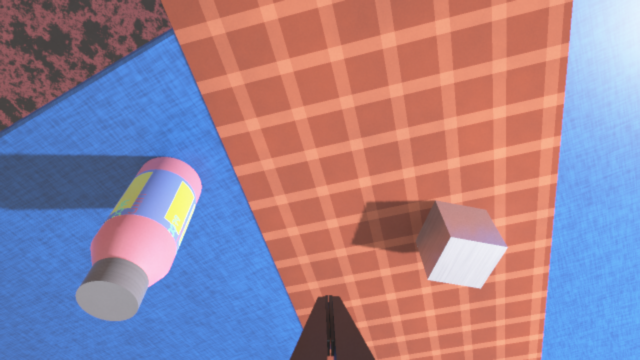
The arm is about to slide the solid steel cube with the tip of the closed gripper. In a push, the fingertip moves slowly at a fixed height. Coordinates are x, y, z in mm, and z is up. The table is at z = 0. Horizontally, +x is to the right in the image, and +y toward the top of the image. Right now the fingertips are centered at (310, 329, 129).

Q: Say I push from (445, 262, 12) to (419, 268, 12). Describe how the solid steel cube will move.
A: It slides, and turns counterclockwise by about 20° (seen from above).
